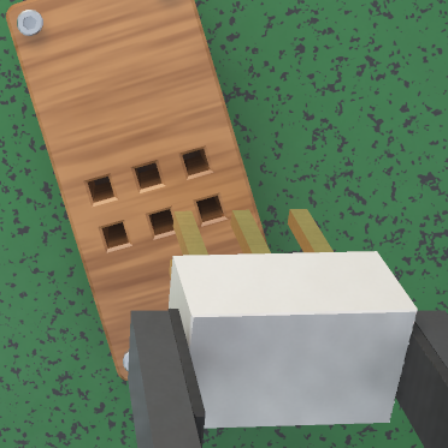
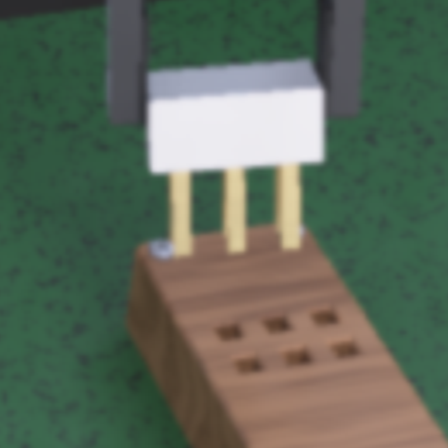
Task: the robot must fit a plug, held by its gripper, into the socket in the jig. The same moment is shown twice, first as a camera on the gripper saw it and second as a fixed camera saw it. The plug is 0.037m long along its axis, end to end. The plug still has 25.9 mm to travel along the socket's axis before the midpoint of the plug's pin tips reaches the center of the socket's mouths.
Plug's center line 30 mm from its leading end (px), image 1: (281, 341)
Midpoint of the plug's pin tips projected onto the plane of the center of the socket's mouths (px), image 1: (220, 211)
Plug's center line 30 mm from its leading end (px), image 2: (231, 112)
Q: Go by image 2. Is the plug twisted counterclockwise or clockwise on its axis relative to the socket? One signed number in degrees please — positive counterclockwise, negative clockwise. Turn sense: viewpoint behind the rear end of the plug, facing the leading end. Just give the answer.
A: -18
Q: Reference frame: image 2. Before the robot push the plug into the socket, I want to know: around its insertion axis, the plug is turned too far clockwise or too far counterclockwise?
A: Too far clockwise
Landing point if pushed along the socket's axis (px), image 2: (218, 329)
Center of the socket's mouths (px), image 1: (155, 199)
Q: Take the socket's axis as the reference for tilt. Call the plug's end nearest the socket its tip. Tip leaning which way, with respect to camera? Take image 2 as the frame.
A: Toward the camera.
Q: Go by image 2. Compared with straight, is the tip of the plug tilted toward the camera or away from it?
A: The tip is tilted 18° toward the camera.
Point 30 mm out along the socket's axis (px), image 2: (307, 236)
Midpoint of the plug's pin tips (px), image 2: (234, 241)
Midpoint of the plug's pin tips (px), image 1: (236, 241)
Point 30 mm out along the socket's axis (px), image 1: (163, 232)
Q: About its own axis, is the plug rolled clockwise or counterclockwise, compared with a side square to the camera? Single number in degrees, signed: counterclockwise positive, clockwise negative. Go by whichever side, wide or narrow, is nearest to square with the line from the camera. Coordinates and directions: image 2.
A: 4
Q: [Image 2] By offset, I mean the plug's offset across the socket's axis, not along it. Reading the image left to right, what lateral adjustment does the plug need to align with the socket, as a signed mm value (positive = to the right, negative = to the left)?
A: +15.8 mm
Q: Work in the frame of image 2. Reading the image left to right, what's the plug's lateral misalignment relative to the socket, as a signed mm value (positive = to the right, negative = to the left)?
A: -15.8 mm
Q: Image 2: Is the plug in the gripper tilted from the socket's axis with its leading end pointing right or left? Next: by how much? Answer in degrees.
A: Right, 11°
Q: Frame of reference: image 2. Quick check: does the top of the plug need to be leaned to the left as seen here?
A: No.
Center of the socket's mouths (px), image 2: (286, 338)
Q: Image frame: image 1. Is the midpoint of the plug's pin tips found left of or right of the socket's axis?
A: Right
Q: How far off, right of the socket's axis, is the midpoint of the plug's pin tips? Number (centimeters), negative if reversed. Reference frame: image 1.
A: 1.56
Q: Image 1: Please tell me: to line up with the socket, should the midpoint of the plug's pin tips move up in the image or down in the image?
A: Up
